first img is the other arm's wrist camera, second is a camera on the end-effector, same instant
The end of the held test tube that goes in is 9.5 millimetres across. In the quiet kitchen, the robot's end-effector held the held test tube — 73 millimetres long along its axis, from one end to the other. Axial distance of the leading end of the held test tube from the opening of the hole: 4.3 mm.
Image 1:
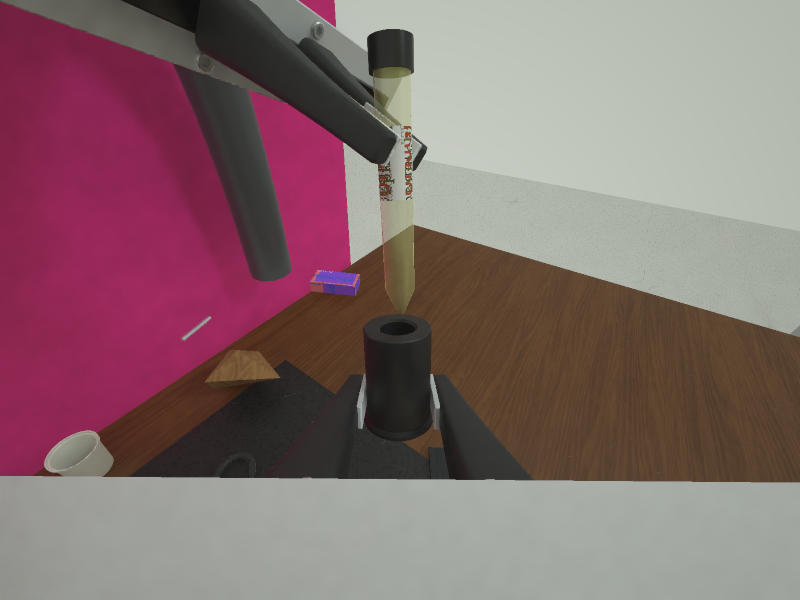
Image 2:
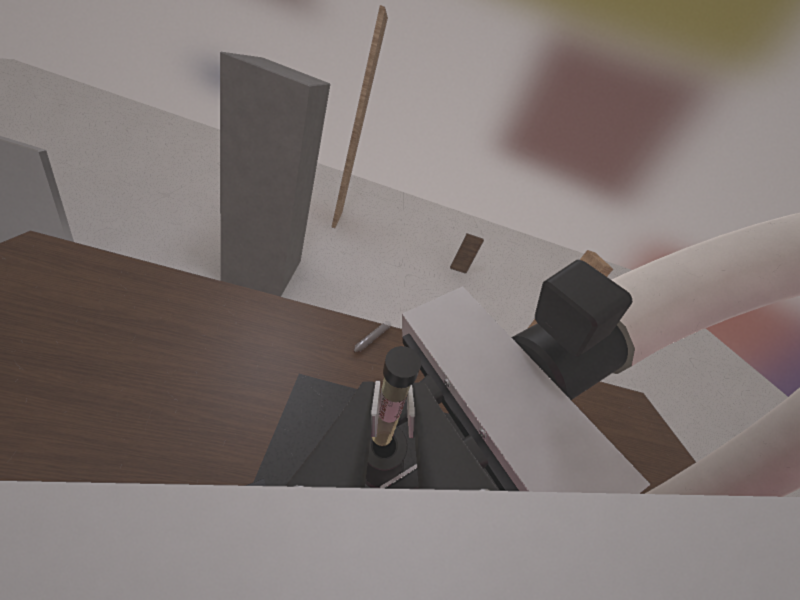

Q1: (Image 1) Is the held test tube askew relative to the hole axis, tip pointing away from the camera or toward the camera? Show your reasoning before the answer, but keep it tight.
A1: If it were straight, the held test tube would be seen about 68° from end-on
It's seen about 65° from end-on
Its rear end leans 68 - 65 = 3° toward the camera, so its tip points away from the camera
=> Away

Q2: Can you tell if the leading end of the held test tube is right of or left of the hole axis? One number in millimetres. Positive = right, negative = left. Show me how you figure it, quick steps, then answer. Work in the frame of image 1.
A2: Tip at (400, 312), hole at (397, 326)
Gap along the axis ≈ 4.3 mm
Pushed straight in, it lands at (401, 324)
Its miss has a component of 3.7 px right
Scale that way ≈ 2.97 px/mm
Offset = 3.7 / 2.97 = 1.2 mm
=> 1.2

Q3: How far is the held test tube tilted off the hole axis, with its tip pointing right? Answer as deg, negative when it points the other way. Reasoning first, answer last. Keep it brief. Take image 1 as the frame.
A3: Tip at (400, 312)
50 mm back along its center line: (394, 145)
If it were straight, that would be at (399, 146)
The difference has a component of 4.8 px left
At about 3.62 px/mm, that's 4.8 / 3.62 = 1.3 mm
Its rear end leans asin(1.3 / 50) = 1° that way, so its tip points right
=> 1

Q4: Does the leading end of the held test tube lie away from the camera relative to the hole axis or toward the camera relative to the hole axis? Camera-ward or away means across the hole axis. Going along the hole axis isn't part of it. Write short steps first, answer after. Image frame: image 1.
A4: Image 1: tip at (400, 312), hole at (397, 326)
Image 2: tip at (380, 441), hole at (384, 444)
Let g be the gap along the axis, d the offset away from image 1's camera, and s the offset to the right in image 1
s ≈ 1.3 mm
In image 1 it looks 4.8 mm out along the axis: 0.91 g + 0.41 d = 4.8
In image 2 it looks -2.3 mm across the axis (right is positive): -0.81 d - 0.58 s = -2.3
Solving: g = 4.4 mm, d = 1.9 mm
=> Away

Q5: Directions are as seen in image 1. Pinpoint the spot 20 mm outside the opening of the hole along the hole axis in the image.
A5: (396, 268)

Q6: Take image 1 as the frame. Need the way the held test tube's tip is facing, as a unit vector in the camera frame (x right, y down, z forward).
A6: [0.04, 0.92, 0.39]

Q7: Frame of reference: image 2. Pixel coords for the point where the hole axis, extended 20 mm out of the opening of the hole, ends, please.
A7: (386, 429)

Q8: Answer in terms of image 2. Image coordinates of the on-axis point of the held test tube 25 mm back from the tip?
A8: (386, 421)

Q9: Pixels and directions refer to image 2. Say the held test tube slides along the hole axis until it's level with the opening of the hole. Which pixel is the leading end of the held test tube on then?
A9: (379, 444)
